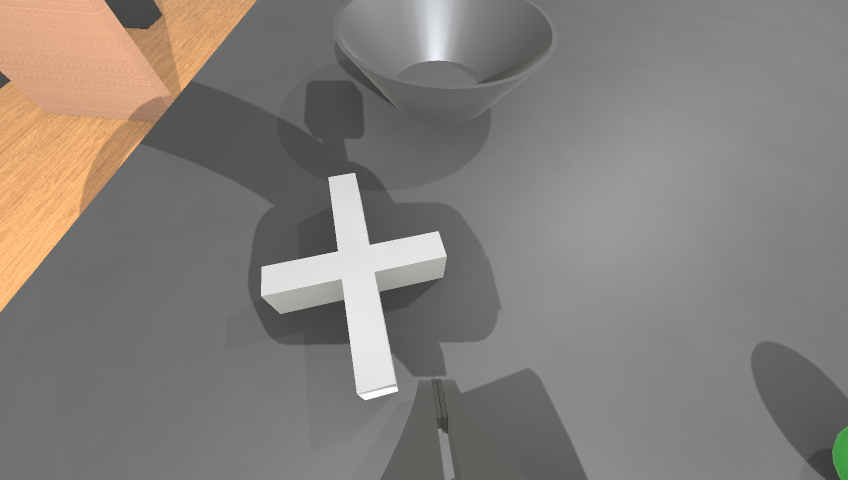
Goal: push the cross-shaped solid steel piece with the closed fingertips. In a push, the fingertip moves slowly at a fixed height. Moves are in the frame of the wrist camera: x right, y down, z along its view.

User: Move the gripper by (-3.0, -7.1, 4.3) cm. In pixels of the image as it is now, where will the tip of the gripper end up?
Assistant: (383, 233)

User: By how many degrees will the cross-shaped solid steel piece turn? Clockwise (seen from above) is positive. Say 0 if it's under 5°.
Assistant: -25
